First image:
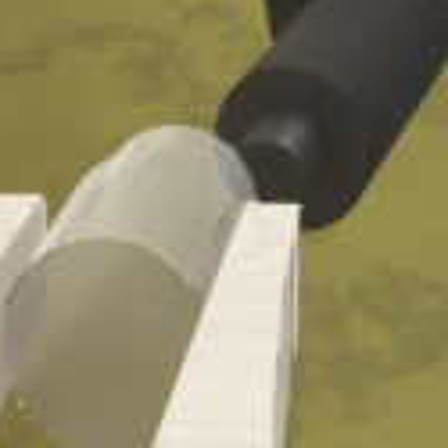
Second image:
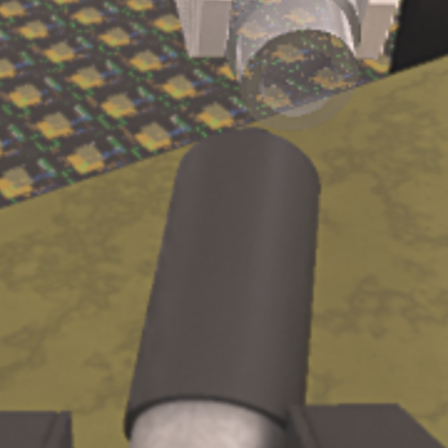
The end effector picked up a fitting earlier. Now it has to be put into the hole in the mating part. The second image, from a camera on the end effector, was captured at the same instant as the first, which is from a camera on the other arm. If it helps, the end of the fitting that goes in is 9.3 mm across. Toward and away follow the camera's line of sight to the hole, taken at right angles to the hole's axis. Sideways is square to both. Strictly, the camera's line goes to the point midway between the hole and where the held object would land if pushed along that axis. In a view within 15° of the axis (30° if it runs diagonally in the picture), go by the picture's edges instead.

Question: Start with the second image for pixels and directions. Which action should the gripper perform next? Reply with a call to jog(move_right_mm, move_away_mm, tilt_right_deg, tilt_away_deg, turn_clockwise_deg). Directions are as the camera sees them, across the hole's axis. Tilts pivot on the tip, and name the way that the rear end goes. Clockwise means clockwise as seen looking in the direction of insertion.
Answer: jog(7.3, -0.4, 9, 3, 0)
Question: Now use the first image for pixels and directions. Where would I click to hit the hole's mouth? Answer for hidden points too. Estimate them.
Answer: [178, 204]
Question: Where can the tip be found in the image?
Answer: [268, 178]
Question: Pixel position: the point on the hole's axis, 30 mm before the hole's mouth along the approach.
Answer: [245, 76]
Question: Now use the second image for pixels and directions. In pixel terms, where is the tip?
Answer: [252, 152]
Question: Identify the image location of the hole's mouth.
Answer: [298, 83]
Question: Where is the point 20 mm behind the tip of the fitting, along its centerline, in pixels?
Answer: [236, 268]
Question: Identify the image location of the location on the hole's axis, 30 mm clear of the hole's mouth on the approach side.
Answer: [324, 254]
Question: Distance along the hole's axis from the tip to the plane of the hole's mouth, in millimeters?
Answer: 11.0 mm
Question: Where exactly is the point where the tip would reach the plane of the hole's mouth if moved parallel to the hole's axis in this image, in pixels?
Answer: [246, 96]
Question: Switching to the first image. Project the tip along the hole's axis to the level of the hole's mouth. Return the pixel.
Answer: [245, 232]
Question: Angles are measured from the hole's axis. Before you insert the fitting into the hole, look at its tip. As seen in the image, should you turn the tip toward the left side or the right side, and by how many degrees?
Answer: The right side, 8.7 degrees
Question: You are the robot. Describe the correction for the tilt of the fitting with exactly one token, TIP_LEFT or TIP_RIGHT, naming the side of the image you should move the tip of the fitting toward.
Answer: TIP_RIGHT
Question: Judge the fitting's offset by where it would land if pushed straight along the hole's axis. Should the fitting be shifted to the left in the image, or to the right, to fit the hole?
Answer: It should be shifted to the left.
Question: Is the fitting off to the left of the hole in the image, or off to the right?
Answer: It's off to the right.
